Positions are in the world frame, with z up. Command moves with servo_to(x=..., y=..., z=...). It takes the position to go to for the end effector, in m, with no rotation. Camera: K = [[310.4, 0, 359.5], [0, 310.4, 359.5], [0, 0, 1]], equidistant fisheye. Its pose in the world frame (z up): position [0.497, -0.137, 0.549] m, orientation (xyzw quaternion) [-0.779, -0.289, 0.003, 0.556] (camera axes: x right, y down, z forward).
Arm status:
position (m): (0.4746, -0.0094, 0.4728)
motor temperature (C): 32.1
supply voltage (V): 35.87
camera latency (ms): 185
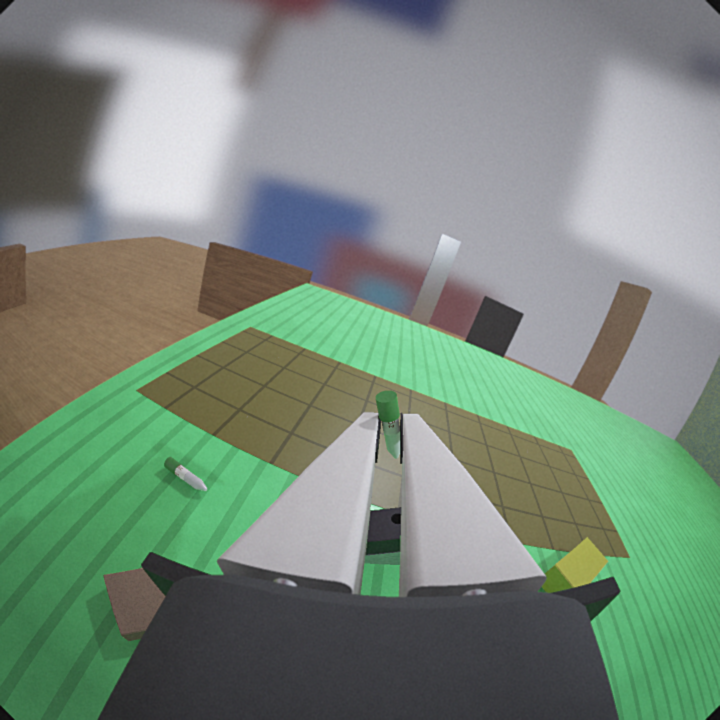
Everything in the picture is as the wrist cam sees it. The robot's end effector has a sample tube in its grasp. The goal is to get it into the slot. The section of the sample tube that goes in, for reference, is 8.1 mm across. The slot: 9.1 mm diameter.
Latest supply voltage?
35.87 V

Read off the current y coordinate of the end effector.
-0.0094
